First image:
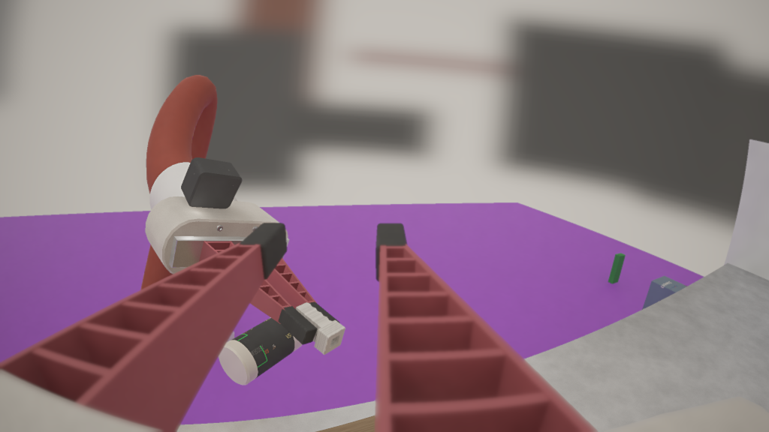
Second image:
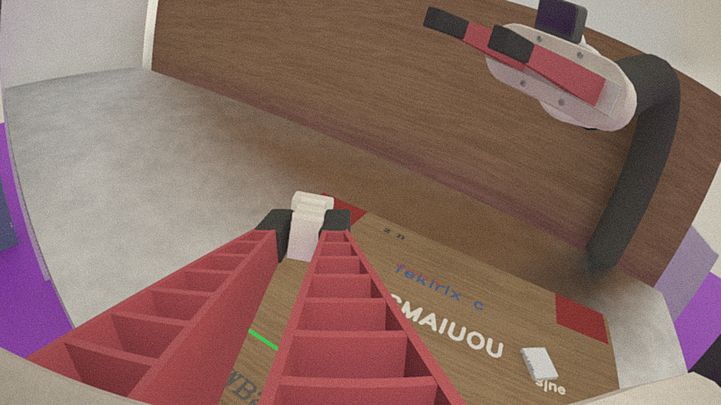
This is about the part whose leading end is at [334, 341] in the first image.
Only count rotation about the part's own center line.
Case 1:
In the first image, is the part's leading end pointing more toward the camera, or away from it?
toward
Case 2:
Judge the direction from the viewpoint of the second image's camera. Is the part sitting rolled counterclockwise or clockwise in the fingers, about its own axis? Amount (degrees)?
clockwise, 12°
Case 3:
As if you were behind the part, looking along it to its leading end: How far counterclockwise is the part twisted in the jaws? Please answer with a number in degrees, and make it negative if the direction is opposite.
-12
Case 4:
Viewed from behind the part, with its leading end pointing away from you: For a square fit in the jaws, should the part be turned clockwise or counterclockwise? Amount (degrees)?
counterclockwise, 12°
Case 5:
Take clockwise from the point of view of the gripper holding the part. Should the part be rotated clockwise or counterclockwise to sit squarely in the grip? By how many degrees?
counterclockwise, 12°
